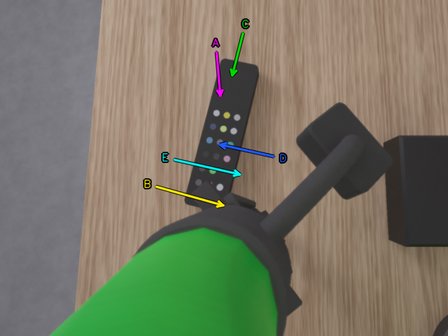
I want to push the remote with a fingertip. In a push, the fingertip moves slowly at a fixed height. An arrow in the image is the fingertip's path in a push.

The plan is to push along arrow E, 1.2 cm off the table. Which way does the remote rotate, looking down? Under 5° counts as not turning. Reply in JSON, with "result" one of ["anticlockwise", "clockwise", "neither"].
{"result": "anticlockwise"}

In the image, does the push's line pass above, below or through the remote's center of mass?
Below it

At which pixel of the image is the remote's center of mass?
(223, 133)

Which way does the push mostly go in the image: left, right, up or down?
right

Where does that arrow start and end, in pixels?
From (174, 159) to (239, 174)
